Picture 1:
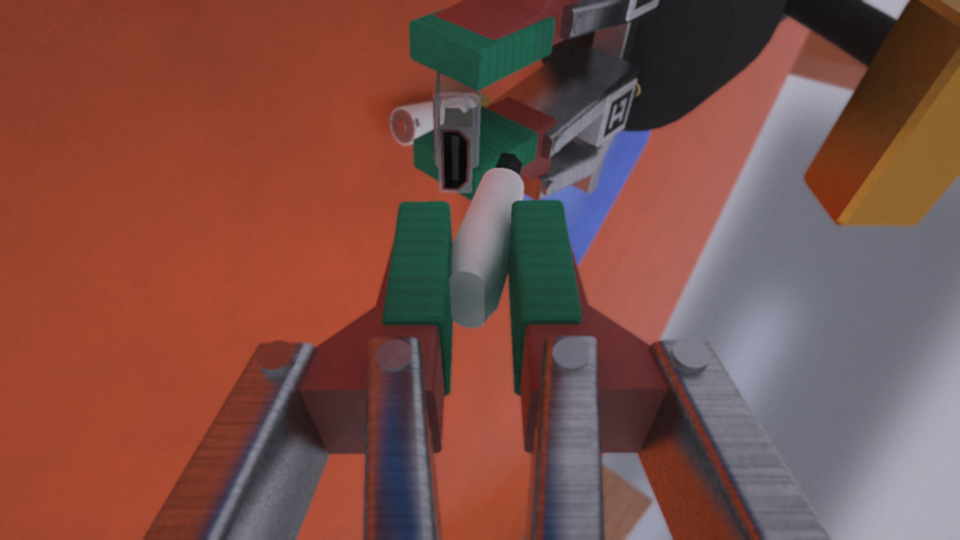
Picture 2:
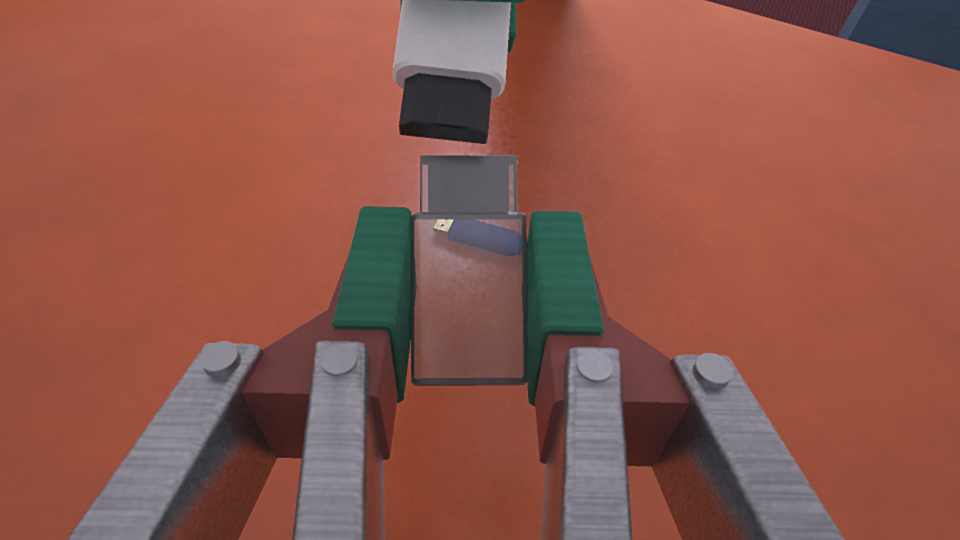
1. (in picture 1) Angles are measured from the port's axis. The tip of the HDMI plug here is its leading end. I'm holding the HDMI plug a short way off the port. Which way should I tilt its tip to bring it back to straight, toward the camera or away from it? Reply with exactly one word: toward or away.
toward
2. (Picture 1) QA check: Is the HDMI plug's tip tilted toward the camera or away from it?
The tip is tilted 6° away from the camera.
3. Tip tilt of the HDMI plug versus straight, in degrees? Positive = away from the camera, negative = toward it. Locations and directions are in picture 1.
+6°
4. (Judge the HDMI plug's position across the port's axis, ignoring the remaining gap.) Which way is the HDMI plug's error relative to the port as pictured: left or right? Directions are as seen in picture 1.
Right
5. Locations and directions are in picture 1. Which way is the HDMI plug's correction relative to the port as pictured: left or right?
Left
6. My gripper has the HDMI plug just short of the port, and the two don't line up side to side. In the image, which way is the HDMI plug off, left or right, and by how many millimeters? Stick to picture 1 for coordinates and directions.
Right, 11.8 mm
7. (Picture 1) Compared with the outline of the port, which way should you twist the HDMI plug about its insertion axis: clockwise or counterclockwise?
Twist it clockwise.
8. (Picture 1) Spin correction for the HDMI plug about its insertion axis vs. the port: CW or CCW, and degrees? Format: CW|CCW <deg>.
CW 2
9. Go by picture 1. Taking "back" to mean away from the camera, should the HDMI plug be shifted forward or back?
forward
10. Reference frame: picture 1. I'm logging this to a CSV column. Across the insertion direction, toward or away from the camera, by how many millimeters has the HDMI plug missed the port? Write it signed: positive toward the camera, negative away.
-4.7
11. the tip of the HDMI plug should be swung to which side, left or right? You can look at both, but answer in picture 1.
left
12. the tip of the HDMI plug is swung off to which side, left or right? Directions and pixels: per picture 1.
right
